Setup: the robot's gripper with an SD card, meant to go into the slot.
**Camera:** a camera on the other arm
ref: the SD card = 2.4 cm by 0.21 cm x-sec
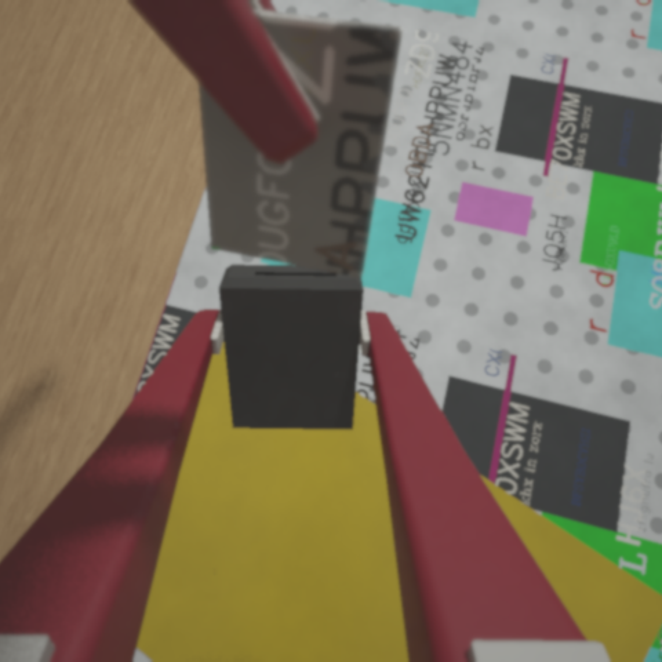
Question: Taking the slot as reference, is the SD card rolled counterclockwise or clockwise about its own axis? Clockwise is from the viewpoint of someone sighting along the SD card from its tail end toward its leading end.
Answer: Clockwise
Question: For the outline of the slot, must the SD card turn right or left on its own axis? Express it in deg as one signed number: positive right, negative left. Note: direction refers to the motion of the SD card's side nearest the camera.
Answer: 13
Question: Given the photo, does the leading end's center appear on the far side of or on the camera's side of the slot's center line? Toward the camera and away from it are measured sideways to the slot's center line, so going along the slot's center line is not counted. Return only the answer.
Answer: Camera's side
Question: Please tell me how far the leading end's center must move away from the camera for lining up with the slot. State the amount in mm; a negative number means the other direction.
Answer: 61.2
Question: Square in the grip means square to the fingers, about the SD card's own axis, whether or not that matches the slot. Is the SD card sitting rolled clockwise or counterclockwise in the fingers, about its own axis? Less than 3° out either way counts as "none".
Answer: Clockwise
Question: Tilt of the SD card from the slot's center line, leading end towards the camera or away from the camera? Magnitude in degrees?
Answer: Away, 8°
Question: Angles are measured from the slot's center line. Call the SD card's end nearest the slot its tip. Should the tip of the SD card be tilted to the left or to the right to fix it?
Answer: The tip should be tilted to the right.
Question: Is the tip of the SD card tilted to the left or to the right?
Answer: The tip is tilted to the left.
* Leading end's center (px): (286, 260)
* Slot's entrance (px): (295, 274)
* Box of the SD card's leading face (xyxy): [210, 243, 363, 278]
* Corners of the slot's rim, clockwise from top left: (255, 271), (336, 272), (336, 276), (254, 275)
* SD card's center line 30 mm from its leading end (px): (295, 36)
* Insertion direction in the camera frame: [-0.01, 0.85, 0.53]
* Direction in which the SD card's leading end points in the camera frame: [-0.07, 0.76, 0.64]
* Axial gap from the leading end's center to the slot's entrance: 31.1 mm
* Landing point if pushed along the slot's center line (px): (288, 412)
